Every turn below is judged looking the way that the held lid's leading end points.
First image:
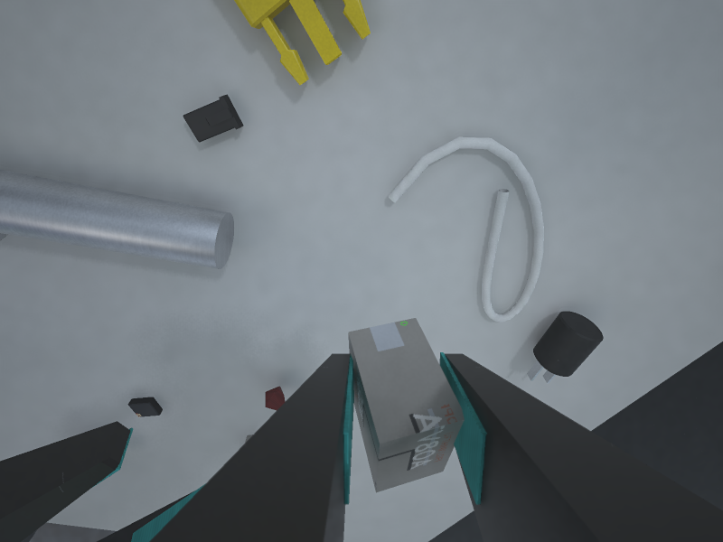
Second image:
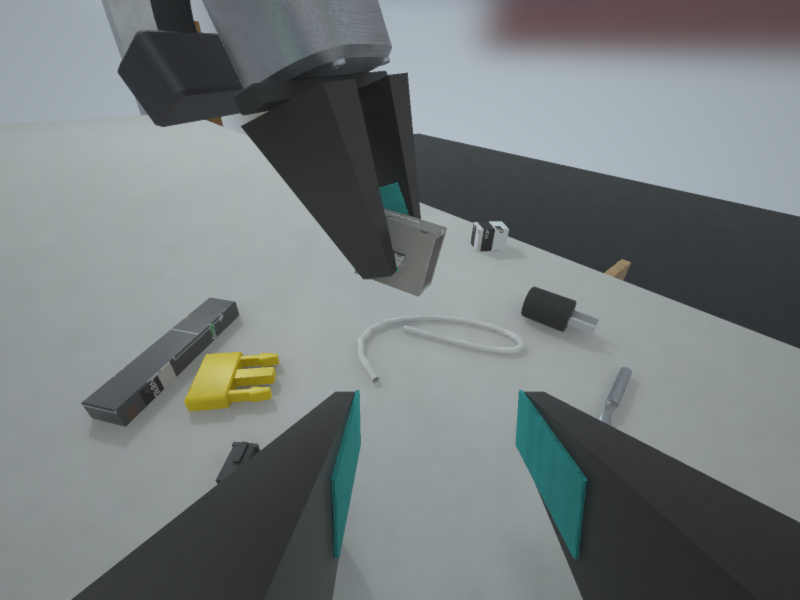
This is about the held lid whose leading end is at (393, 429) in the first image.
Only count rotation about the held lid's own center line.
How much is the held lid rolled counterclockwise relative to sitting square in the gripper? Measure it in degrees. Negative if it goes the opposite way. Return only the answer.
15
